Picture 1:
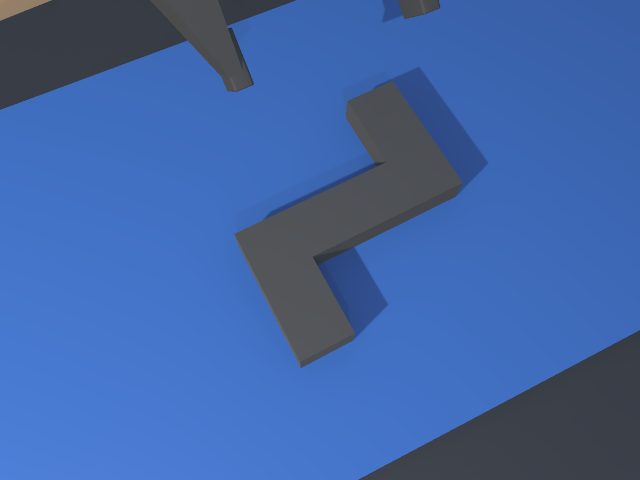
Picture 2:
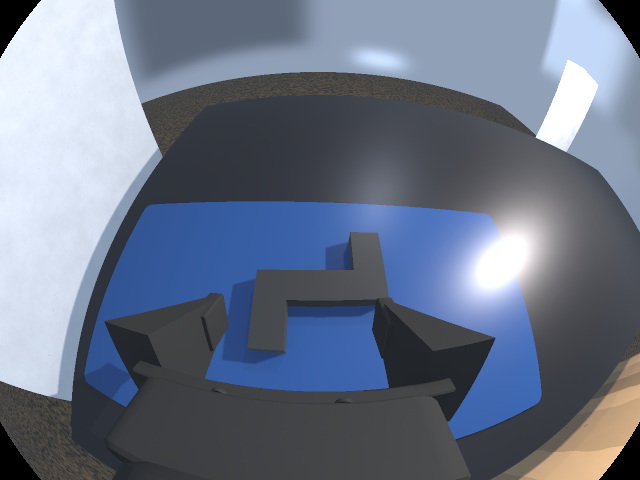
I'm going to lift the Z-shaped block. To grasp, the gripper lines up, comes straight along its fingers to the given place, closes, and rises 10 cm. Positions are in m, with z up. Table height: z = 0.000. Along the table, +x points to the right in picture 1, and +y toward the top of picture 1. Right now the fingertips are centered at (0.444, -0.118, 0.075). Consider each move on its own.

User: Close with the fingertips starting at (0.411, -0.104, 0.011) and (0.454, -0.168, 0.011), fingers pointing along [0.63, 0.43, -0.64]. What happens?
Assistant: A finger hits the Z-shaped block on the way in.

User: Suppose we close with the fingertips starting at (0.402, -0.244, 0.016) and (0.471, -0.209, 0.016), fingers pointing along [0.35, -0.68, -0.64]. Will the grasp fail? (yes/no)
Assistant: no

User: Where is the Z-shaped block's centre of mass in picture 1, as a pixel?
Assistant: (349, 214)

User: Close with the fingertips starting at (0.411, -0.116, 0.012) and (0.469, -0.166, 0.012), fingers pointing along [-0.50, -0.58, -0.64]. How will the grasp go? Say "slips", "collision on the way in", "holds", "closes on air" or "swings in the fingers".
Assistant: collision on the way in

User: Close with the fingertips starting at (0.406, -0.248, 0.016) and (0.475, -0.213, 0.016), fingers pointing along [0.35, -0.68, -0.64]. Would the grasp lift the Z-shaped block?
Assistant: Yes.

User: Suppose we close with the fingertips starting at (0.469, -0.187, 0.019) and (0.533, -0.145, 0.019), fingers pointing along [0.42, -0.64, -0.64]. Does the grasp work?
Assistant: No.
